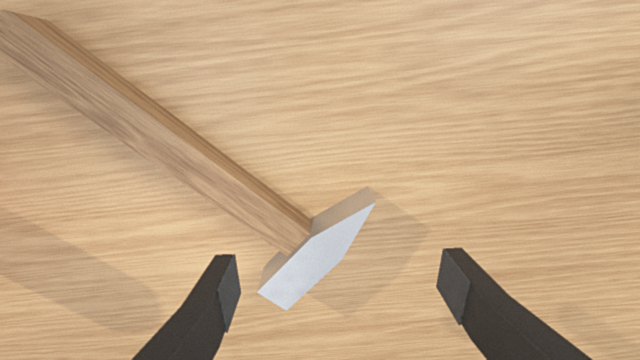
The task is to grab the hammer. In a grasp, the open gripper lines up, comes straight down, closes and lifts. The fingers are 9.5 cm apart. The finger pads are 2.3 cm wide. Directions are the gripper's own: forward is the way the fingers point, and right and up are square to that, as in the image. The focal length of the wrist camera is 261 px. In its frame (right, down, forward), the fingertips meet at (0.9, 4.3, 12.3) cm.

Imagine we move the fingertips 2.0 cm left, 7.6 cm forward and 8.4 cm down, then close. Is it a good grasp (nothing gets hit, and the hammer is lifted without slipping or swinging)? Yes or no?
No

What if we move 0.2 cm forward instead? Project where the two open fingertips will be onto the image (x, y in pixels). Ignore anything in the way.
(239, 270) and (436, 264)
